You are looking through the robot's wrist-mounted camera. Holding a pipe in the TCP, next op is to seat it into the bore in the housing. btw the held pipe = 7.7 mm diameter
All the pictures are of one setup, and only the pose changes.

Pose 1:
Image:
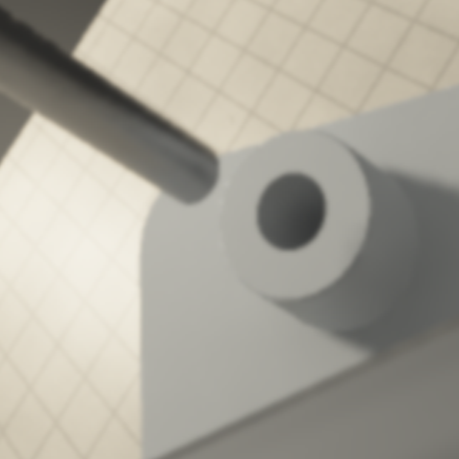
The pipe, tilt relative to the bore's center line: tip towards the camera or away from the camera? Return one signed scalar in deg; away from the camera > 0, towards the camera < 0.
0

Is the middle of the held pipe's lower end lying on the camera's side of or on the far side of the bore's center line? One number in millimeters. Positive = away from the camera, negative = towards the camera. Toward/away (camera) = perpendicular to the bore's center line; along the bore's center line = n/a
4.7

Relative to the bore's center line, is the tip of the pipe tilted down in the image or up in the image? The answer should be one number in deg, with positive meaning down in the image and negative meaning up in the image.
0
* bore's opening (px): [290, 210]
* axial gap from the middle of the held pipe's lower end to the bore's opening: 12.0 mm

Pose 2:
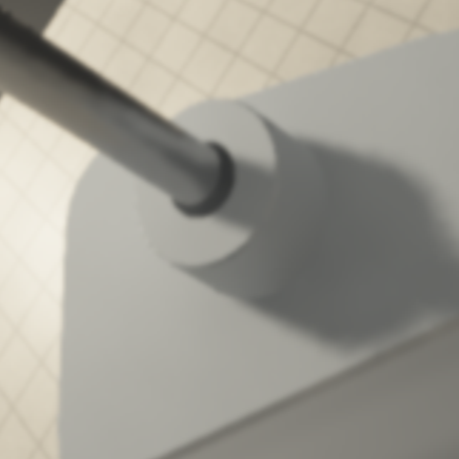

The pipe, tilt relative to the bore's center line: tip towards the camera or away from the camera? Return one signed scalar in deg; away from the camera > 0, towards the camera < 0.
0

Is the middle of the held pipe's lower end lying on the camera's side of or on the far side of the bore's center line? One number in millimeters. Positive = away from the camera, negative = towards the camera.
0.0

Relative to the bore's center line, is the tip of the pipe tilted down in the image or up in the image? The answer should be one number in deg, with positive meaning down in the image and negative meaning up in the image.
0
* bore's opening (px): [201, 178]
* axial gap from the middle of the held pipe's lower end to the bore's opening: 1.7 mm

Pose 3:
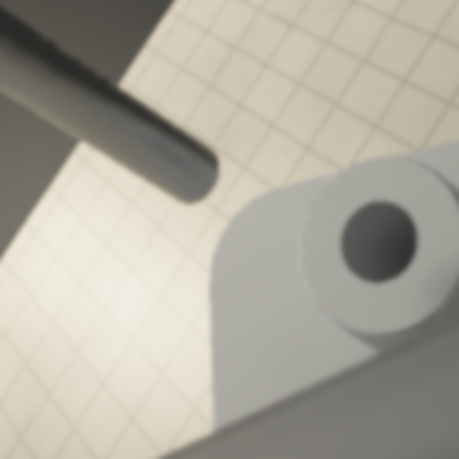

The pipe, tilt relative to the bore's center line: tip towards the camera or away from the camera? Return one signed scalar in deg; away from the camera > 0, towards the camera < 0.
2

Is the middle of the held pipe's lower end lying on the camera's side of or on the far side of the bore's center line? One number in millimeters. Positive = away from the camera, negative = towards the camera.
12.6

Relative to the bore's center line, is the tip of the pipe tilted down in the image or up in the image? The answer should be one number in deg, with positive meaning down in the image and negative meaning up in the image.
-1
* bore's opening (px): [378, 241]
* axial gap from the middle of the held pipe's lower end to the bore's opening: 16.6 mm

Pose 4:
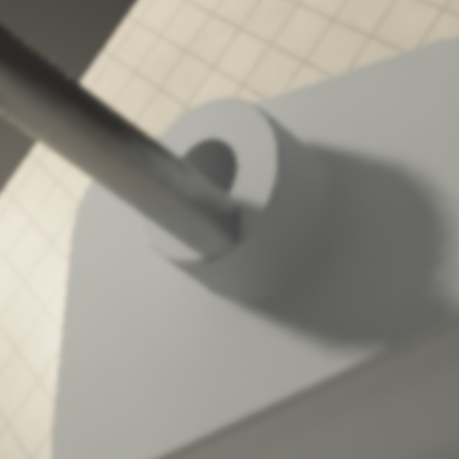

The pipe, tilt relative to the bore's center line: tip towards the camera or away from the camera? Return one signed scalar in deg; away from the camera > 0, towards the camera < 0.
-1

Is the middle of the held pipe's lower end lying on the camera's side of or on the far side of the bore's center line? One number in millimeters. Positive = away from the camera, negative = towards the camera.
-5.6
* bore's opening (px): [203, 175]
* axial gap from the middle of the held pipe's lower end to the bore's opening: 0.2 mm

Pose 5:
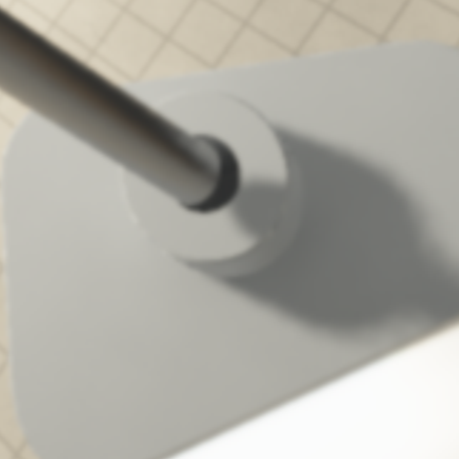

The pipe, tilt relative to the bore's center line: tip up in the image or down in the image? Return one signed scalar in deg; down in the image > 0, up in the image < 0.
13

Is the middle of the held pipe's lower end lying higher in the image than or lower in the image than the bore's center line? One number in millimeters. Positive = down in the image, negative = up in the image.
1.3

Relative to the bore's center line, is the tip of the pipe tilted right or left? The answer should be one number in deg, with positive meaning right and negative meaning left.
21
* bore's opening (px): [201, 172]
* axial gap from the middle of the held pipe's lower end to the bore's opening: 5.7 mm
